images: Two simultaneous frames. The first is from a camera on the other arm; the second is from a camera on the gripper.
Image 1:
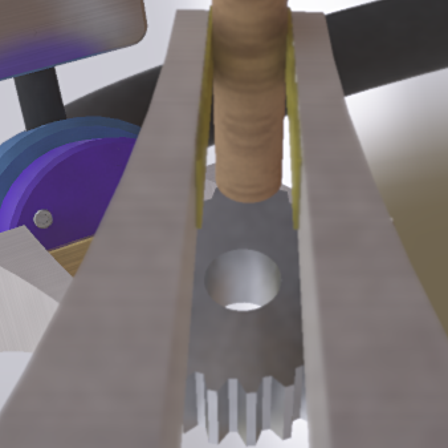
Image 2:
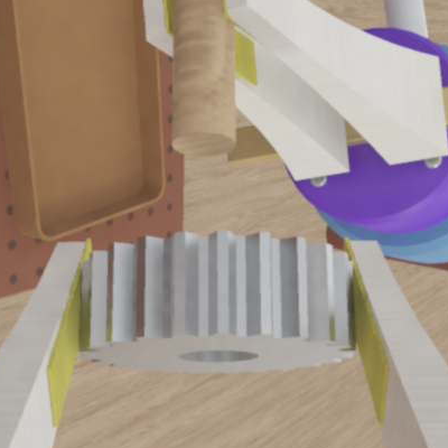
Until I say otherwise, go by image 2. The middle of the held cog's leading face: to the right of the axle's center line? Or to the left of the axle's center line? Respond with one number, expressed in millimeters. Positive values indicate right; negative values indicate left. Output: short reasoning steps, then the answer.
Leading end at (217, 268), axle at (204, 145)
Gap along the axis ≈ 20.9 mm
Pushed straight on, it lands at (217, 150)
Its miss has a component of 13.0 px right
Scale that way ≈ 5.9 px/mm
Offset = 13.0 / 5.9 = 2.2 mm
Answer: 2.2

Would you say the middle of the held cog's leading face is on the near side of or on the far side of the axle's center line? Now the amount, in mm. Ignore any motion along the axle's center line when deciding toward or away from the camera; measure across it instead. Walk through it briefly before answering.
Image 2: leading end at (217, 268), axle at (204, 145)
Image 1: leading end at (242, 278), axle at (249, 178)
Let g be the gap along the axis, d the offset away from image 2's camera, and s the offset to the right in image 2
s ≈ 2.2 mm
In image 2 it looks 20.2 mm out along the axis: 0.93 g + 0.38 d = 20.2
In image 1 it looks -1.0 mm across the axis (right is positive): 0.44 d - 0.9 s = -1.0
Solving: g = 20.8 mm, d = 2.2 mm
Answer: Far side, 2.2 mm

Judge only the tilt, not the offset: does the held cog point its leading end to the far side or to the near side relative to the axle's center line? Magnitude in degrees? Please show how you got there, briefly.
If it were straight, the held cog would be seen about 76° from end-on
It's seen about 76° from end-on
Its tail end leans 76 - 76 = 0°
Answer: 0°
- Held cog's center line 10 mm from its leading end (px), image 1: (242, 316)
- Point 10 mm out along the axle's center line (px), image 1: (248, 221)
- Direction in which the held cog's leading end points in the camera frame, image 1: [0.02, -0.79, -0.61]
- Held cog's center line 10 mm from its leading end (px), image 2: (218, 328)
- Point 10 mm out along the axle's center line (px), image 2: (204, 201)
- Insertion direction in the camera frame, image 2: [-0.01, -0.97, 0.23]
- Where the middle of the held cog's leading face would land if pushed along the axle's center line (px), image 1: (242, 191)
